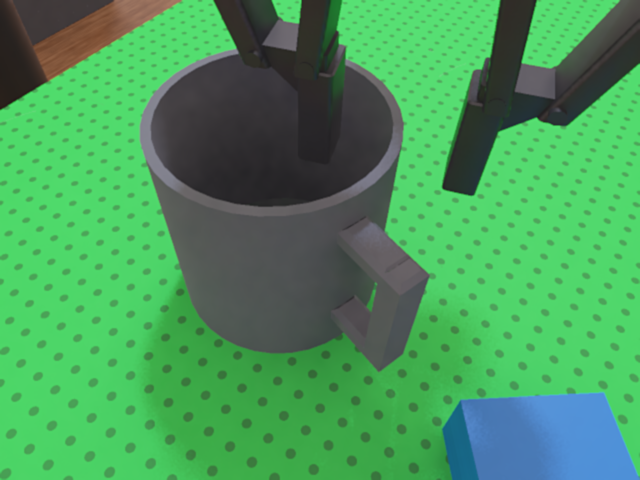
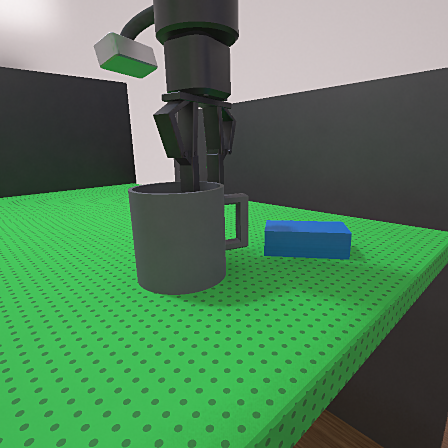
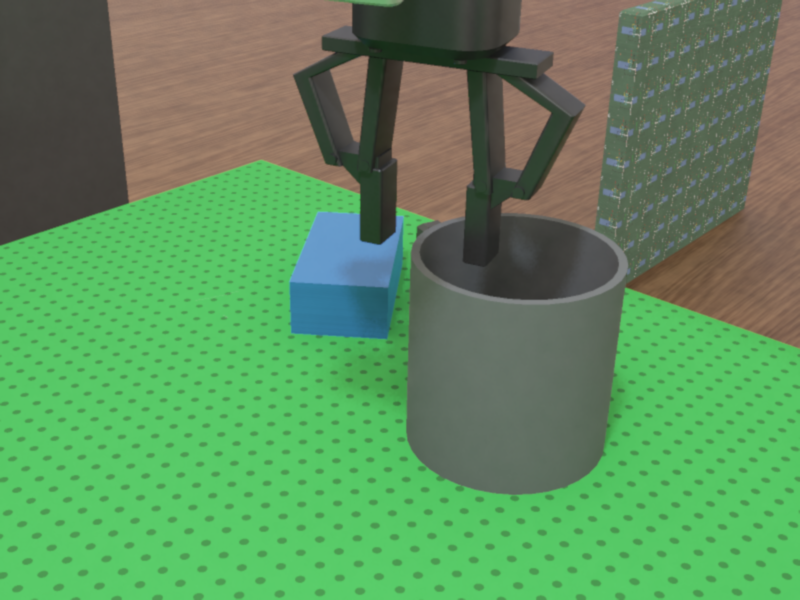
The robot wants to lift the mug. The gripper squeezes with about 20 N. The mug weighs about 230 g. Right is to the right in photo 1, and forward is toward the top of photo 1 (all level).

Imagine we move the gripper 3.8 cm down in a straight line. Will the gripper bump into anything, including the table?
No.
